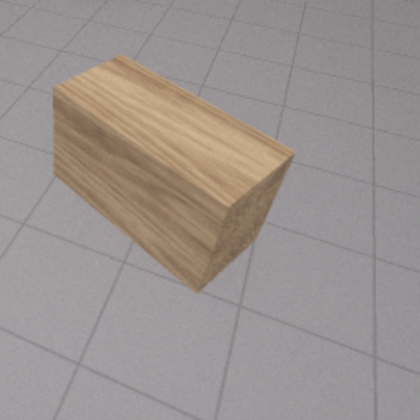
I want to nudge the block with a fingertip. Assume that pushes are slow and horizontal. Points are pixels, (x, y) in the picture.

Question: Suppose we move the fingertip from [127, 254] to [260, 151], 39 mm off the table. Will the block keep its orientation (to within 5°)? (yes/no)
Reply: no
